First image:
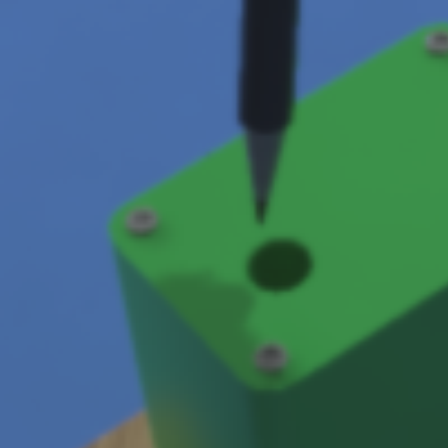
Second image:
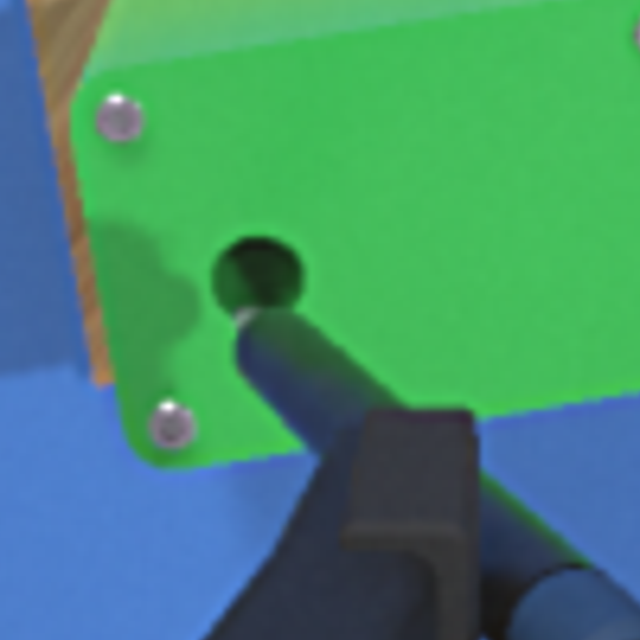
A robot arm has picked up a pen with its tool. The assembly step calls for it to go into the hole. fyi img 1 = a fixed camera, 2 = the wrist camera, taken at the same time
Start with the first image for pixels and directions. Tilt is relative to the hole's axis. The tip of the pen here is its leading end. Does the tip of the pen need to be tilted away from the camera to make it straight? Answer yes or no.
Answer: yes
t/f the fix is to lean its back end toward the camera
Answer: true
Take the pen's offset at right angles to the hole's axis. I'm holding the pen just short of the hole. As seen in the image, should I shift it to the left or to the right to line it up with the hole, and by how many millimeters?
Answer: To the right, 2.0 mm
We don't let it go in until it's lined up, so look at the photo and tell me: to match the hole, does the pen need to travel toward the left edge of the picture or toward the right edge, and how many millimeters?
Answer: Toward the right edge, 2.0 mm
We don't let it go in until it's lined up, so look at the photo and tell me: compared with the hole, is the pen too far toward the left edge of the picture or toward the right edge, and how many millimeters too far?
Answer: Toward the left edge, 2.0 mm
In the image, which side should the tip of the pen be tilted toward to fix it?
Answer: Right
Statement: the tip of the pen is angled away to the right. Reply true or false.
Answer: false
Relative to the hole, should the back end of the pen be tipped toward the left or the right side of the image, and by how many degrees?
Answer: Toward the left side, 9 degrees
